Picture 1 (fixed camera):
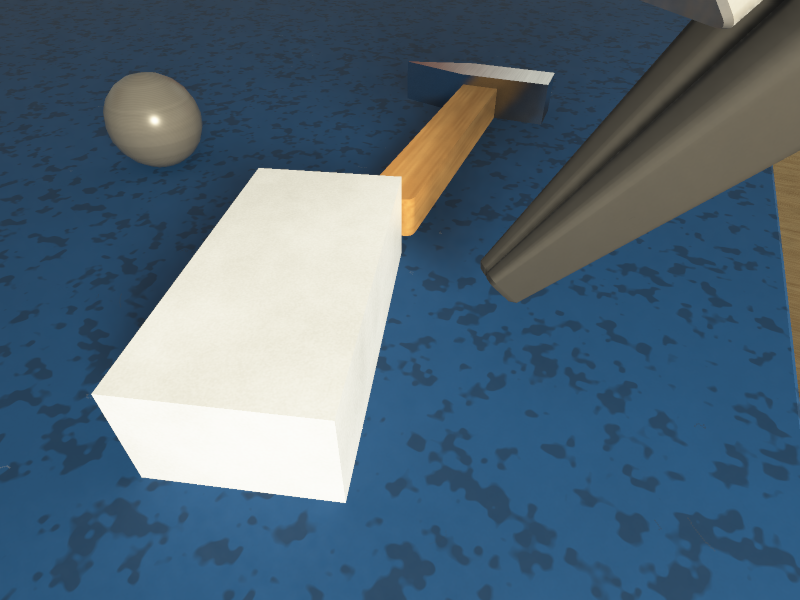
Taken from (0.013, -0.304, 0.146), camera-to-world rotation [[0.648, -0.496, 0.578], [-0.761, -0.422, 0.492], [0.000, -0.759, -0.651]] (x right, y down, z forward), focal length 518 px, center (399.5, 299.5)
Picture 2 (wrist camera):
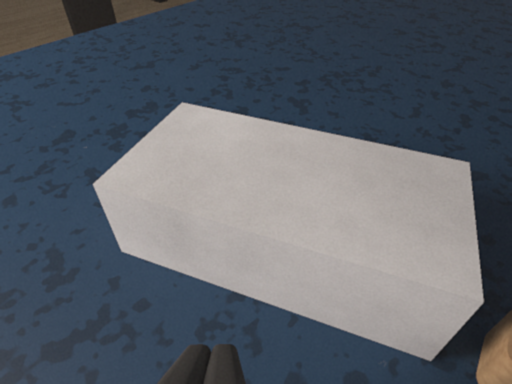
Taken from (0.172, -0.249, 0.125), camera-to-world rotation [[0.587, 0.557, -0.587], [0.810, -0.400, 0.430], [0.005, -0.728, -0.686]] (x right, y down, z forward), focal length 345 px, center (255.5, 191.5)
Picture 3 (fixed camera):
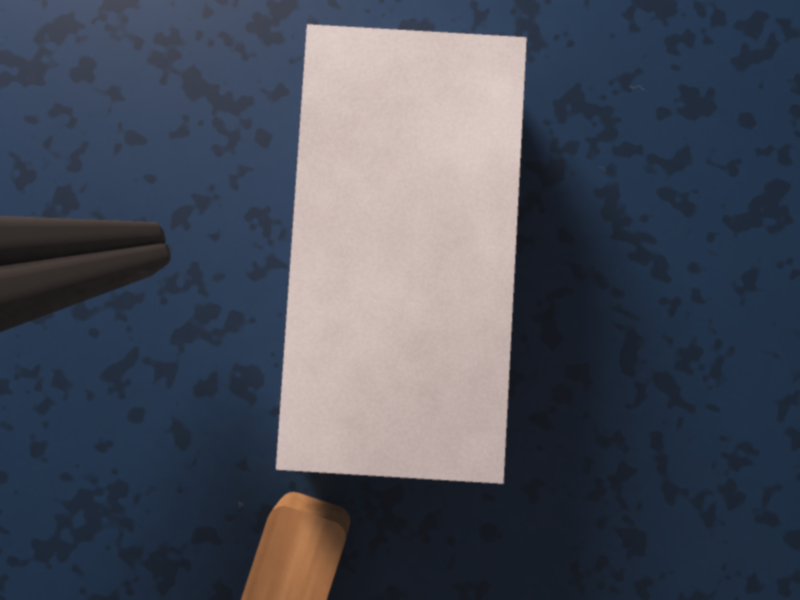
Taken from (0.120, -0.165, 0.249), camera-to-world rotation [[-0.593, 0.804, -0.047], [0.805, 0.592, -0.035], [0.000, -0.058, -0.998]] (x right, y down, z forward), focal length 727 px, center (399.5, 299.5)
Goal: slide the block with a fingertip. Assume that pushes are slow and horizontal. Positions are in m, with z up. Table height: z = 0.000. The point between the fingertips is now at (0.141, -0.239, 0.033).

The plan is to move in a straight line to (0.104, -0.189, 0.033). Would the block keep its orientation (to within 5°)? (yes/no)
yes
